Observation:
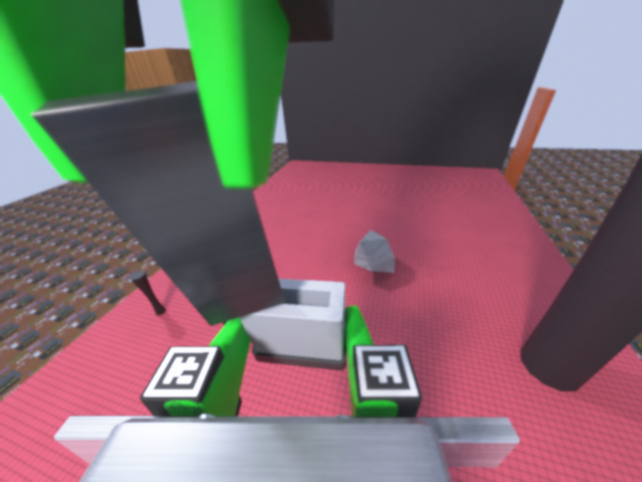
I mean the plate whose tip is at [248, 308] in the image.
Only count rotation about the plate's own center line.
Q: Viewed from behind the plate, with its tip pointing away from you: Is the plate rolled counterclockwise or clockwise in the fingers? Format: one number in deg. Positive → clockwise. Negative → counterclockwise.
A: -25
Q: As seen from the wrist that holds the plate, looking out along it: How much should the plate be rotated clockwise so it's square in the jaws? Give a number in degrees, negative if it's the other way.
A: 25
